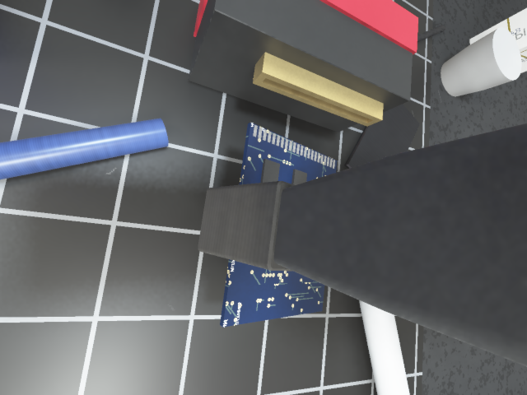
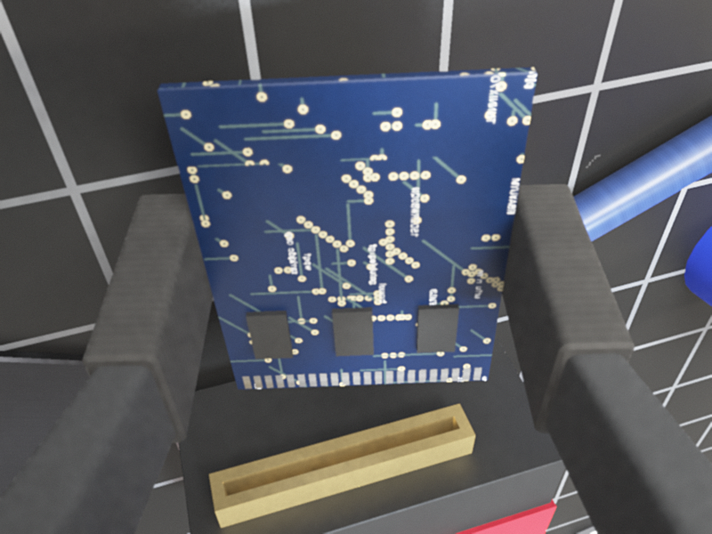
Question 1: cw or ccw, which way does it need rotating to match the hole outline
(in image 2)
ccw

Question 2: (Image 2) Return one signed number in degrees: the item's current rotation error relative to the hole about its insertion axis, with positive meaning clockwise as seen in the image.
16

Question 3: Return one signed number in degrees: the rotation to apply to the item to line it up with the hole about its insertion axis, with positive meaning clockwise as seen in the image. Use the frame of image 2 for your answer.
-16

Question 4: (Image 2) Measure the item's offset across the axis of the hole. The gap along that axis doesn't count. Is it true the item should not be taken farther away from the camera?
Yes

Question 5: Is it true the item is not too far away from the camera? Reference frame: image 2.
No

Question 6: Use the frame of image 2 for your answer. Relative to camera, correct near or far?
Near

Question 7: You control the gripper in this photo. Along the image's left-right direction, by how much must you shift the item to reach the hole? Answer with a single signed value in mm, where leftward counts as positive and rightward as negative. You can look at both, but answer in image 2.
+4 mm

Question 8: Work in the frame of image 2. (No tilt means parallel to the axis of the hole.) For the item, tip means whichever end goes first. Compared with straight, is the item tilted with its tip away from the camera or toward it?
It's tilted with its tip toward the camera.

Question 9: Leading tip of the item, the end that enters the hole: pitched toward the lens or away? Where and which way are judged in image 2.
Toward the lens

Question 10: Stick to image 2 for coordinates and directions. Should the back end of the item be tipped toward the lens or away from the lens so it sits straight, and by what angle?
Toward the lens, 2°
